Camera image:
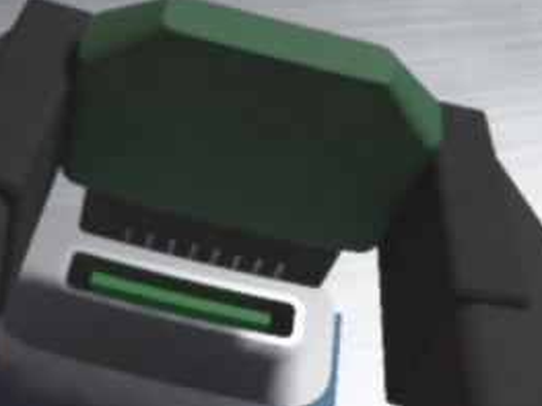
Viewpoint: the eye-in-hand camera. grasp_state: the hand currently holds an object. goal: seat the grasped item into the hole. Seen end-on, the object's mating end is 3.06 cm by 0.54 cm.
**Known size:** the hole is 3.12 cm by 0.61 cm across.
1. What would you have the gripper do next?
It's lined up and straight, so push it straight in.
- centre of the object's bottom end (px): [203, 246]
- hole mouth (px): [182, 296]
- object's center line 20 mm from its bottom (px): [240, 149]
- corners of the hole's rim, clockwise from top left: [73, 249], [297, 303], [293, 340], [62, 285]
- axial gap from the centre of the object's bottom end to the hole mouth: 13.2 mm
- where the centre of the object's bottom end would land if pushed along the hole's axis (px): [183, 296]
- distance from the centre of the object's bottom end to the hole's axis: 0.2 mm
